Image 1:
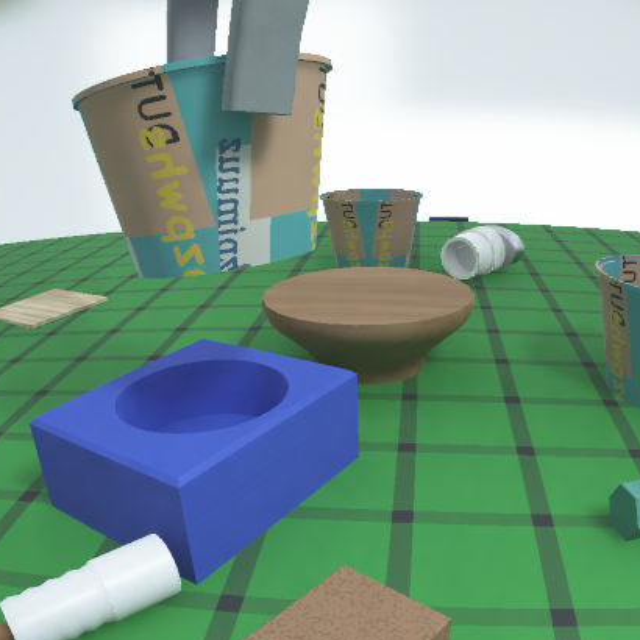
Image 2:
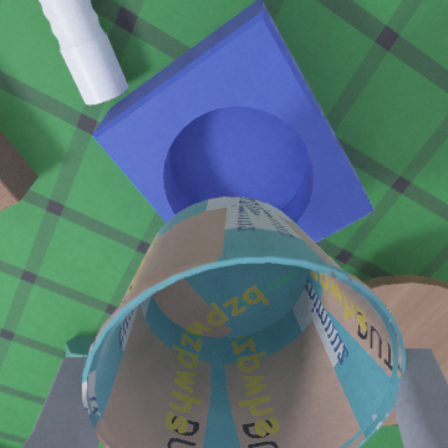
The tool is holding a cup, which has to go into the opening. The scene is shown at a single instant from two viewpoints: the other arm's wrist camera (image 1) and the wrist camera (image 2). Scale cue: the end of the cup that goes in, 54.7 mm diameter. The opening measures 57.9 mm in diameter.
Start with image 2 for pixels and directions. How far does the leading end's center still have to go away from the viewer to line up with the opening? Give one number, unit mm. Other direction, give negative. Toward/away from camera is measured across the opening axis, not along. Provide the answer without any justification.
-12.4
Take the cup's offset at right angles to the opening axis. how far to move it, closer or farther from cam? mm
closer, 12.4 mm
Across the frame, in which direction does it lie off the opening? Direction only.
left
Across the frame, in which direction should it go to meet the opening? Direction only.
right
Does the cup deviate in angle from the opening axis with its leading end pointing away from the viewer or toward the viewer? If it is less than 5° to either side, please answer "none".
none
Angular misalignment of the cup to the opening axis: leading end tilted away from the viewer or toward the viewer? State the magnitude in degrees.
away, 2°
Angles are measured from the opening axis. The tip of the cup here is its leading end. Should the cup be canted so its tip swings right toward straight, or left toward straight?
Right
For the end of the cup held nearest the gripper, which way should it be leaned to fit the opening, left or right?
left
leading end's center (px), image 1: (226,258)
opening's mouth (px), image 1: (201,392)
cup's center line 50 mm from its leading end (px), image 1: (203,97)
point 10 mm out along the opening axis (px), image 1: (197,364)
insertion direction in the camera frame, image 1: [0.04, 0.88, 0.48]
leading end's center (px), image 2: (229,274)
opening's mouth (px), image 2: (238,183)
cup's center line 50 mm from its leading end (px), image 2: (247,380)
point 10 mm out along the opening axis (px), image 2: (238,194)
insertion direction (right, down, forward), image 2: [-0.03, -0.60, 0.80]
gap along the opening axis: 43.7 mm
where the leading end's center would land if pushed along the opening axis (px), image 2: (231,212)
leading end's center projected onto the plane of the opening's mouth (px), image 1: (239,388)
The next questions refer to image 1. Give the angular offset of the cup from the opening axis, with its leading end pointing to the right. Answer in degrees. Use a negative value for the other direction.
3
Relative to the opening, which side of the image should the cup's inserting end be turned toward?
Left
